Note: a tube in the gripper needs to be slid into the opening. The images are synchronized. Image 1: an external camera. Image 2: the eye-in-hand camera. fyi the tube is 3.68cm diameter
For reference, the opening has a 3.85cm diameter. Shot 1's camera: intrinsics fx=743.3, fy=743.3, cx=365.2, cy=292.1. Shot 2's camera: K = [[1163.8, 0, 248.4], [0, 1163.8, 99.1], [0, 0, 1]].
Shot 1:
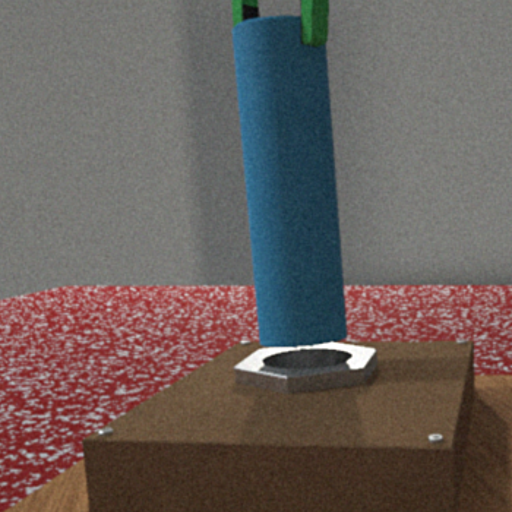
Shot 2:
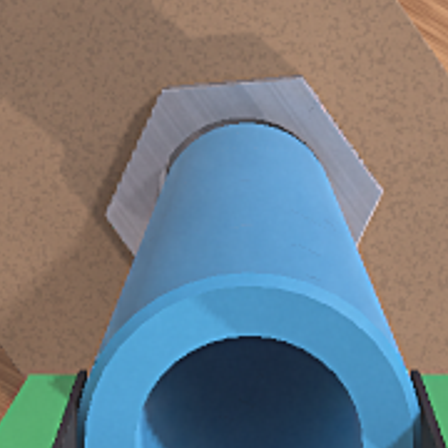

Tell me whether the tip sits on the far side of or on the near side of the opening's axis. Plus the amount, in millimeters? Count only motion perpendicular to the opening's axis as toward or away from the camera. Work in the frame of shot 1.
0 mm

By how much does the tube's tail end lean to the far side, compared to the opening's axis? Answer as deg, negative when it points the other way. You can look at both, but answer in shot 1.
1

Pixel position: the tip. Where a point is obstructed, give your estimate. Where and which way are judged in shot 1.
[303, 338]

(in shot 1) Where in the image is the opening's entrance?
[307, 357]

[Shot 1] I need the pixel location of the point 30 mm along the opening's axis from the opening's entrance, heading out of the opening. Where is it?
[303, 286]

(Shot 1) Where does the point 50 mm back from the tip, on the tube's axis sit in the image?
[294, 219]

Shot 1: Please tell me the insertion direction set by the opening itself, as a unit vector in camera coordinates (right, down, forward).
[0.04, 0.99, 0.15]

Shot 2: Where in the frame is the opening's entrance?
[242, 204]

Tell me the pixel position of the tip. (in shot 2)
[246, 208]

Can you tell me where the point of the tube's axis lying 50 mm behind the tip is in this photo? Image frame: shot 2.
[247, 267]

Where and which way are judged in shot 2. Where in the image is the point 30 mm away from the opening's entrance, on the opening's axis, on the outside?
[237, 234]

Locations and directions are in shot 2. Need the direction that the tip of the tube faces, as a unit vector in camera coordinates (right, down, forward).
[0.00, -0.10, 0.99]

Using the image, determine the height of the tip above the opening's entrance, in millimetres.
8 mm

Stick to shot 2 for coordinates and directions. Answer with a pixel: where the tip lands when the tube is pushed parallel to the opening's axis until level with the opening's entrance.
[247, 201]

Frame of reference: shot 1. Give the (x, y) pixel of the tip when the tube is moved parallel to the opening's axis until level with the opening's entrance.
[304, 357]

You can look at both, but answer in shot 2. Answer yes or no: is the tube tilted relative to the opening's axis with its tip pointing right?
no
